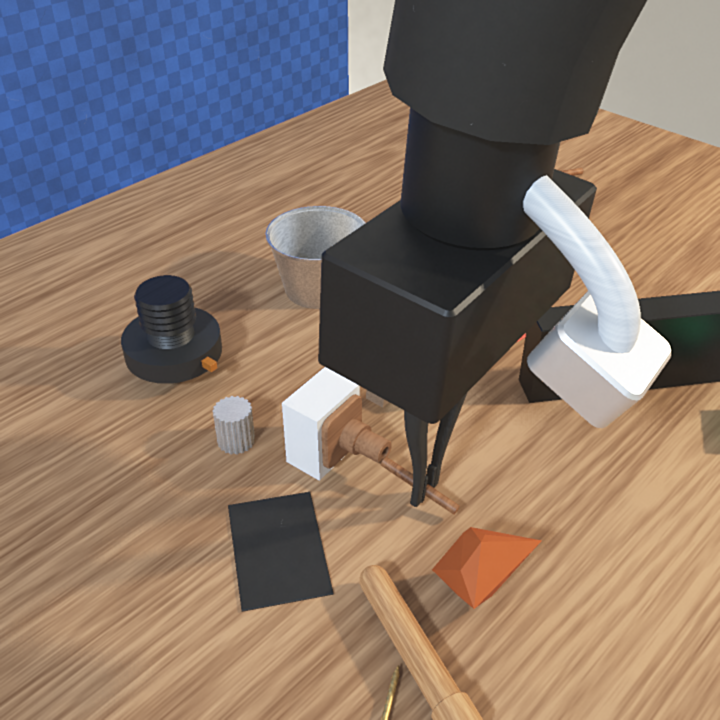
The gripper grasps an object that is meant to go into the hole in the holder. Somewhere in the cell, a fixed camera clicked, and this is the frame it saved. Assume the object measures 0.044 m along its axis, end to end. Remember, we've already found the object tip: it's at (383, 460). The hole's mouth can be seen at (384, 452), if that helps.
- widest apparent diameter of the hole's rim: 13 px
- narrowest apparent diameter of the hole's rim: 5 px
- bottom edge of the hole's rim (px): (381, 458)
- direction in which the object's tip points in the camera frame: [-0.81, -0.52, 0.28]
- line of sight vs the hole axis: 67°
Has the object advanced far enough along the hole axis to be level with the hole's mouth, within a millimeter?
yes
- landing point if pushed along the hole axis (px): (382, 460)
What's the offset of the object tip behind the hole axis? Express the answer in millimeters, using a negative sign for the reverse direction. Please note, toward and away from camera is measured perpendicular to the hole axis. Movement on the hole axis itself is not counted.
1.4
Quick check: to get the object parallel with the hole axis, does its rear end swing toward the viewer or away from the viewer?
toward
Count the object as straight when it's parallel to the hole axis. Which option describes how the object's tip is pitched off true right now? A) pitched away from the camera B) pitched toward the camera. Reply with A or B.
B
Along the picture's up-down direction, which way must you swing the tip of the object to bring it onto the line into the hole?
Downward
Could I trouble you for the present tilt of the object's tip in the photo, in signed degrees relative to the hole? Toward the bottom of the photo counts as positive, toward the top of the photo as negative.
-6°
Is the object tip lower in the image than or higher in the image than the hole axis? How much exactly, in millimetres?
4.0 mm lower
